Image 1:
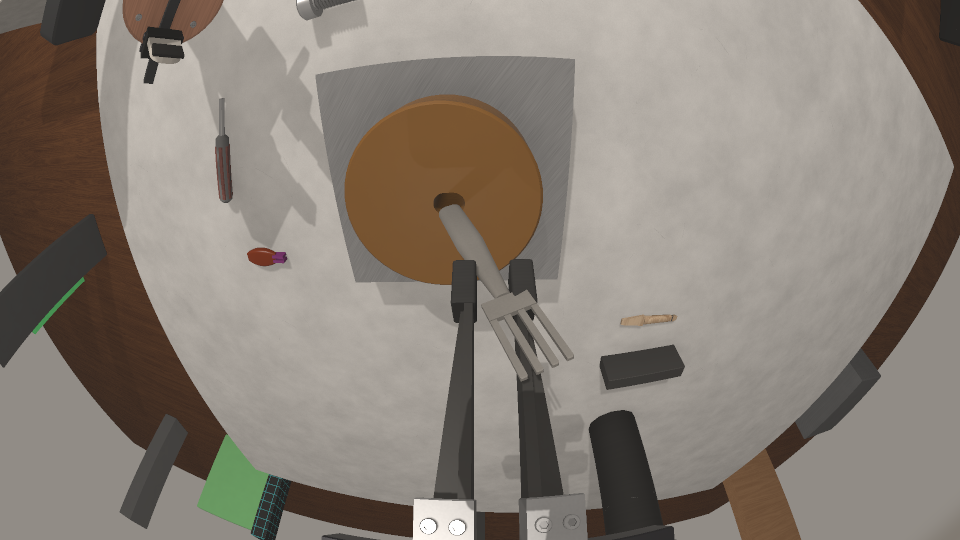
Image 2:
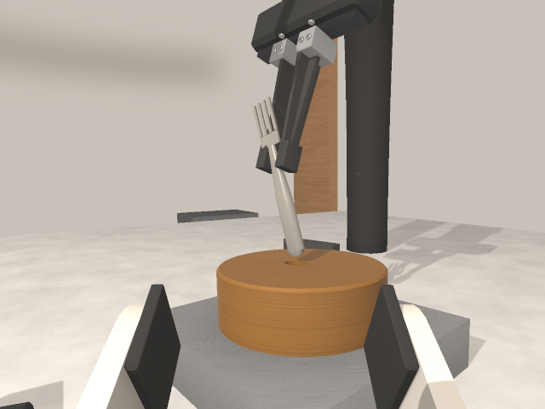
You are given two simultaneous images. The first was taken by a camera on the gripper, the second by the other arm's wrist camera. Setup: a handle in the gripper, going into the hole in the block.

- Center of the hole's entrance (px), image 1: (449, 203)
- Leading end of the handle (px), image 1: (448, 210)
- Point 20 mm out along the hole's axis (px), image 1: (446, 218)
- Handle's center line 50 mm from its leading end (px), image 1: (473, 250)
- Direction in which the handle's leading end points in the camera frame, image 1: [-0.31, -0.52, 0.79]
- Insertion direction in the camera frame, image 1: [0.00, -0.56, 0.83]
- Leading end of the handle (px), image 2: (297, 255)
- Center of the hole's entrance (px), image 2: (296, 263)
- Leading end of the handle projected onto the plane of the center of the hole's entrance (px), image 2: (297, 262)
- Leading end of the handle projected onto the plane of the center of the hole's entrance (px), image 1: (449, 206)
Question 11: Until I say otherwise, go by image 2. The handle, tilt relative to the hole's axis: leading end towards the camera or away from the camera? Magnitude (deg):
Towards, 13.3°
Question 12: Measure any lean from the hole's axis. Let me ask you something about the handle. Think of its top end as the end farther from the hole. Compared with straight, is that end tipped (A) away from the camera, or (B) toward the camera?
A
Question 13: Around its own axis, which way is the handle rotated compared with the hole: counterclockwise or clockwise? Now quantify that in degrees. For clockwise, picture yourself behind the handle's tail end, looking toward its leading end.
Counterclockwise, 10.0°
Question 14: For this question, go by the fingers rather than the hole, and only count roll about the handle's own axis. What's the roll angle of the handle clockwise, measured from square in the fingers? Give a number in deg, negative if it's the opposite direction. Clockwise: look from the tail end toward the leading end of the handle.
-10.1
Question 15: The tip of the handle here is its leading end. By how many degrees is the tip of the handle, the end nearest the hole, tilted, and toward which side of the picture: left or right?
12.8° to the right
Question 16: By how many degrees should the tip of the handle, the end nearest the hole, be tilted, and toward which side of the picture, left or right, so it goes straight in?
12.8° to the left
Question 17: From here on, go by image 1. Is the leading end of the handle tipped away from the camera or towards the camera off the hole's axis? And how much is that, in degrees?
Away, 4.9°
